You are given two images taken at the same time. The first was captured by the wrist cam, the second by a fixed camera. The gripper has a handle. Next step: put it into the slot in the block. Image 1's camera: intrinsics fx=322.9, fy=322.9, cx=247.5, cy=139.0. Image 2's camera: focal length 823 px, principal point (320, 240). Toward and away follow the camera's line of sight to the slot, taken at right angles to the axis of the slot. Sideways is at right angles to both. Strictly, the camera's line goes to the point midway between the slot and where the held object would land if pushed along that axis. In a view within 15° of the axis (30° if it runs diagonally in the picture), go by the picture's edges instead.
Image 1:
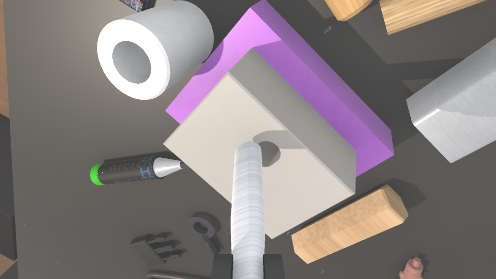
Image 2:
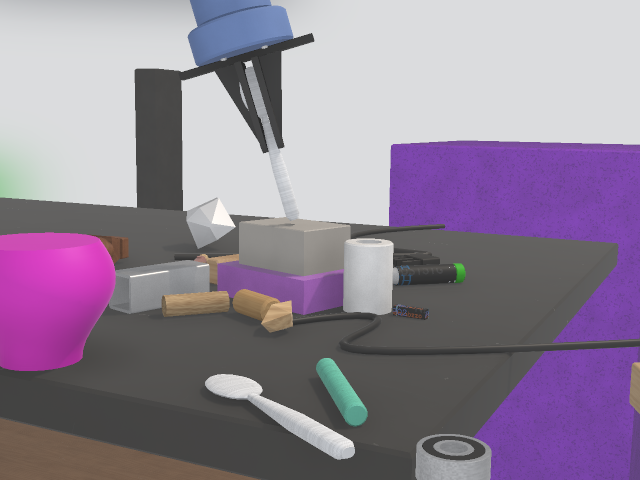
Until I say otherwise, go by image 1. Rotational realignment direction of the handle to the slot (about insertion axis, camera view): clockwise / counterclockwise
counterclockwise
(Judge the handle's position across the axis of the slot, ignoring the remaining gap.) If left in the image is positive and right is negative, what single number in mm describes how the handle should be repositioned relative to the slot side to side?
-8.4 mm
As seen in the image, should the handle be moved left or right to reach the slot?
Right
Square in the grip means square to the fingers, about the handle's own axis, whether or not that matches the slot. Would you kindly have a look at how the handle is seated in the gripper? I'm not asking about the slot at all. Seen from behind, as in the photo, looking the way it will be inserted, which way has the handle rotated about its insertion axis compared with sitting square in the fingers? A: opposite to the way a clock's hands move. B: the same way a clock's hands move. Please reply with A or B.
A
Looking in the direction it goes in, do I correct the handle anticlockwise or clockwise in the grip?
clockwise
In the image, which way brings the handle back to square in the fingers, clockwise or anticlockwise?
clockwise
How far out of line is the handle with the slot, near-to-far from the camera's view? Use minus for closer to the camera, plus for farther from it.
-3.4 mm
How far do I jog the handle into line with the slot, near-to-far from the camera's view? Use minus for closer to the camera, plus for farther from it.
+3.4 mm
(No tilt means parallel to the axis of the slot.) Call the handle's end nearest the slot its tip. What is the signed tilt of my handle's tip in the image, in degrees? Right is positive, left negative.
-15.8°
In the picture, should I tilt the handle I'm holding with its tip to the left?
No
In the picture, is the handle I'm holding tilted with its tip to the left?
Yes
